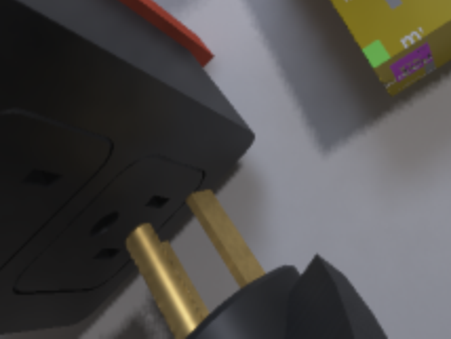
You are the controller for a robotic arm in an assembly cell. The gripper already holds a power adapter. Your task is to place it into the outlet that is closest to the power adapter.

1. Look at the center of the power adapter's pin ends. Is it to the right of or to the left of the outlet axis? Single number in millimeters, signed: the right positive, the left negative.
5.5
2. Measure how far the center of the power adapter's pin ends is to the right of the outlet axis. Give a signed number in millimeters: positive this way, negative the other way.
5.5
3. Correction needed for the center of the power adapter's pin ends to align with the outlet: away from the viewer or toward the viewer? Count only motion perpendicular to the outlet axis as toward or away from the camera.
away
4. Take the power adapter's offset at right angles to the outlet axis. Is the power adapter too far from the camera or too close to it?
Too close to the camera, by 8.0 mm.
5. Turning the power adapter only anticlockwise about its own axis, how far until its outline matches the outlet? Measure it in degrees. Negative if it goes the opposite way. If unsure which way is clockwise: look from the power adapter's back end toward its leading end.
-16.3
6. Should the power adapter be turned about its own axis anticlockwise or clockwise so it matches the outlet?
clockwise
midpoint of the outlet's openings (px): [120, 226]
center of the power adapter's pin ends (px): [158, 224]
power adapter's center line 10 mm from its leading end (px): [190, 280]
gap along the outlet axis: 6.8 mm
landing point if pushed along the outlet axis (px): [137, 190]
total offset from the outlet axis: 9.7 mm
